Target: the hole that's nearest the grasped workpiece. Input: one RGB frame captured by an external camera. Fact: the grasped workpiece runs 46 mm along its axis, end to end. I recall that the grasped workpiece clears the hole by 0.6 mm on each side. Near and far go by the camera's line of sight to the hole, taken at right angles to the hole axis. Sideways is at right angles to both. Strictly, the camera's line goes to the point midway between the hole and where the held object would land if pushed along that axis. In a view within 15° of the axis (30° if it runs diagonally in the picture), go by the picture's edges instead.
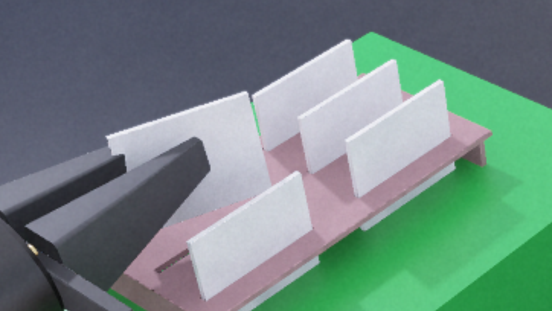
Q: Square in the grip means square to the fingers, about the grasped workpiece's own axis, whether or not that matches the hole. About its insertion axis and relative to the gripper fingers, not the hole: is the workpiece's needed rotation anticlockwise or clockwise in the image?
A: anticlockwise

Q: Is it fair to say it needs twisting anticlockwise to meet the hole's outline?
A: Yes

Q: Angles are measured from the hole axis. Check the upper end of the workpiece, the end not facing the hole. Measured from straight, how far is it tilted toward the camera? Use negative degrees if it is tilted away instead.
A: -2°

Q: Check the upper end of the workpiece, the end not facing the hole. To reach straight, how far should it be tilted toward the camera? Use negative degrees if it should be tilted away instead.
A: 2°
